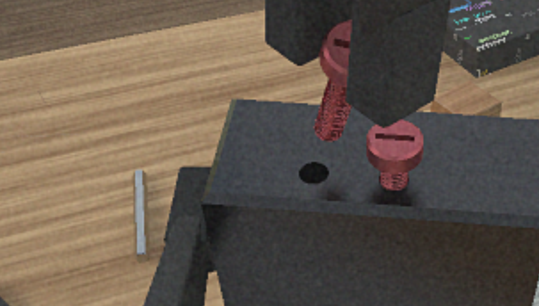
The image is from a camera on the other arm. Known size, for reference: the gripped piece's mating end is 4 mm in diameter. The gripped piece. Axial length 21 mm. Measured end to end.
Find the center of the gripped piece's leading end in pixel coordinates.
[328, 129]

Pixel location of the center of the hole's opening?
[313, 173]

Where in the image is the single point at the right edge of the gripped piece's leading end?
[342, 129]

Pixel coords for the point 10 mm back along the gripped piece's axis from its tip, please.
[340, 92]

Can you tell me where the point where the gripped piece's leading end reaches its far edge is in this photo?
[328, 116]

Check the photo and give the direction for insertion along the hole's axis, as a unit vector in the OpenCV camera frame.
[-0.02, 0.66, 0.75]

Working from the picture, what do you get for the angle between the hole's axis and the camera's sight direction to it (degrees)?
41.8°

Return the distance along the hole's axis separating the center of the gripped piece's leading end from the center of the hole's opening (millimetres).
6.6 mm

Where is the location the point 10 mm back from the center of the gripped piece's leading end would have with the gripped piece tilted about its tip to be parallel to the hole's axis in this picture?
[325, 74]

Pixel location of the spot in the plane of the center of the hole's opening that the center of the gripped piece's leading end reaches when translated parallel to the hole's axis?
[330, 162]

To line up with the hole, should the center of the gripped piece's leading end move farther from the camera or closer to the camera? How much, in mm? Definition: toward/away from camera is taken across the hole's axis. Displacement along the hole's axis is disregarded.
Closer, 1.8 mm

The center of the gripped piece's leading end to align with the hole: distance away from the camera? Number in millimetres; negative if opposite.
-1.8

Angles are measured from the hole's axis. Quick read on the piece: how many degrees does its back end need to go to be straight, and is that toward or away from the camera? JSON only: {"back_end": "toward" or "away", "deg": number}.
{"back_end": "away", "deg": 17.3}

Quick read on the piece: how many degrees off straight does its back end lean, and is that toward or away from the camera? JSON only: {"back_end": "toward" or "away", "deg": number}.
{"back_end": "toward", "deg": 17.3}

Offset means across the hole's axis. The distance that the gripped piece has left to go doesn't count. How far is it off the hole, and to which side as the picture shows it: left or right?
2.3 mm to the right

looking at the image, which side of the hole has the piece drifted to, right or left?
right

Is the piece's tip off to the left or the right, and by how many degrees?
The left, 10.0°

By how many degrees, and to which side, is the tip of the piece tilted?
10.0° to the left

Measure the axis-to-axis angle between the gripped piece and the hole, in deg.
19.9°
